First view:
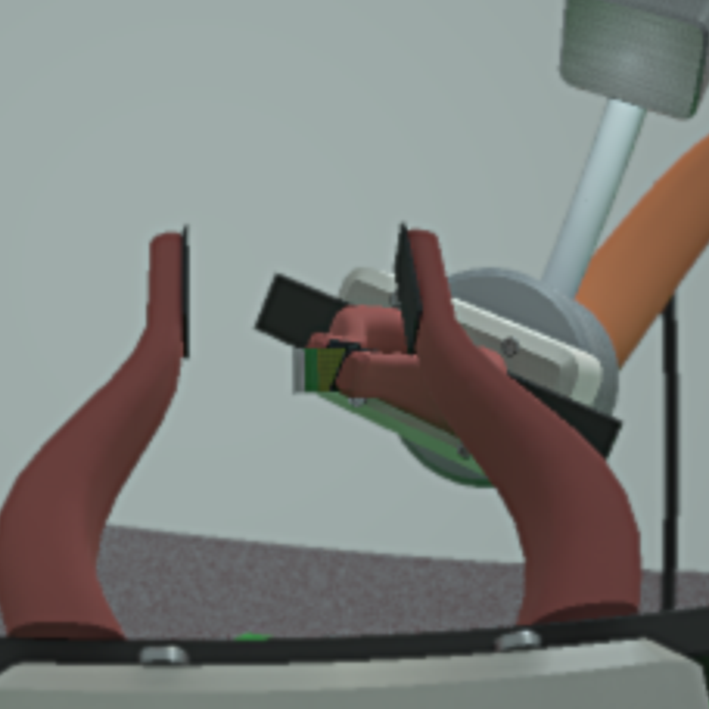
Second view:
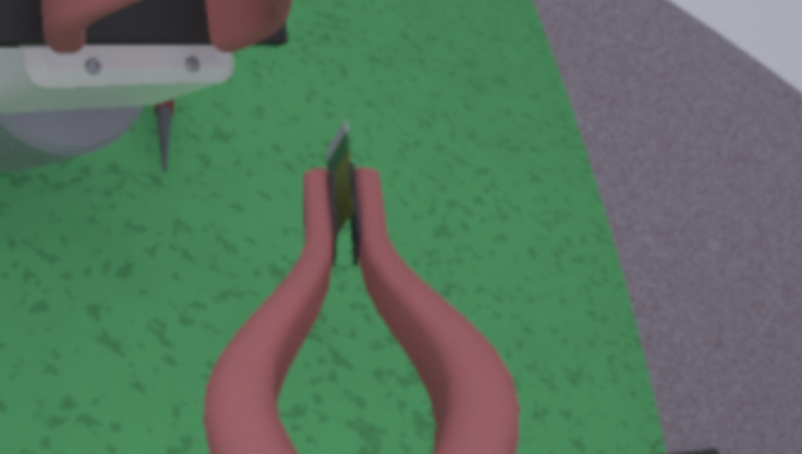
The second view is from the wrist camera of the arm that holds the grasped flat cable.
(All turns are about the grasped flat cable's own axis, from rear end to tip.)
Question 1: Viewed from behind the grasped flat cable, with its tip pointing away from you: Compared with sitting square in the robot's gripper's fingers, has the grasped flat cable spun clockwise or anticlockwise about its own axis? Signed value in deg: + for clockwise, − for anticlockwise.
24.0
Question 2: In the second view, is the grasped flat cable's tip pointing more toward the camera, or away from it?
away
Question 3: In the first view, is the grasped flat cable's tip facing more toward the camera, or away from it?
toward
